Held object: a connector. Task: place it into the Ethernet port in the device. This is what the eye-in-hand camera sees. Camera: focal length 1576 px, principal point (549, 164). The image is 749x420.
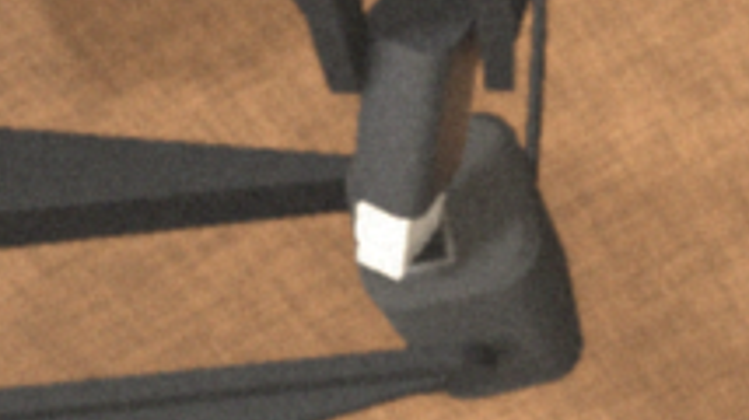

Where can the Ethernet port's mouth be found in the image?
(419, 227)
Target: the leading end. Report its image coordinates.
(398, 242)
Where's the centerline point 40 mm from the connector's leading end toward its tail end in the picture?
(423, 45)
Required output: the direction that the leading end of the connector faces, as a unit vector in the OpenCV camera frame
[-0.15, 0.65, 0.74]
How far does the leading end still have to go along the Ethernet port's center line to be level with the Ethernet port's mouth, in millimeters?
7 mm
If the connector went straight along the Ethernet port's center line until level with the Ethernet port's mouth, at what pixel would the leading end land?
(409, 259)
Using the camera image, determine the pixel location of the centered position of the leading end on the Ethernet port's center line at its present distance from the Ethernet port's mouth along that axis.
(408, 209)
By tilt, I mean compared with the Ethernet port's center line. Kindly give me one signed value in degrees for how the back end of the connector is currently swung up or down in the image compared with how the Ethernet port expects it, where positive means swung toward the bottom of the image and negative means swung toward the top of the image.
-16°
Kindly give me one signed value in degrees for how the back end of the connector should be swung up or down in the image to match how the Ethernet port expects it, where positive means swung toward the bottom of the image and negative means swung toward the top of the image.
+16°
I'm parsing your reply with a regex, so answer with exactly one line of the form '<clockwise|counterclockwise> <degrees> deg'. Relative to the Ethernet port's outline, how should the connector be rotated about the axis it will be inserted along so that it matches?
counterclockwise 36 deg
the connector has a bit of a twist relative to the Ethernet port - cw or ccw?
cw
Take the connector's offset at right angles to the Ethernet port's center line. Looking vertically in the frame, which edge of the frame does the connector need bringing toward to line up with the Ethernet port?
The top edge
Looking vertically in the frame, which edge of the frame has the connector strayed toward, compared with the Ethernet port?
The bottom edge
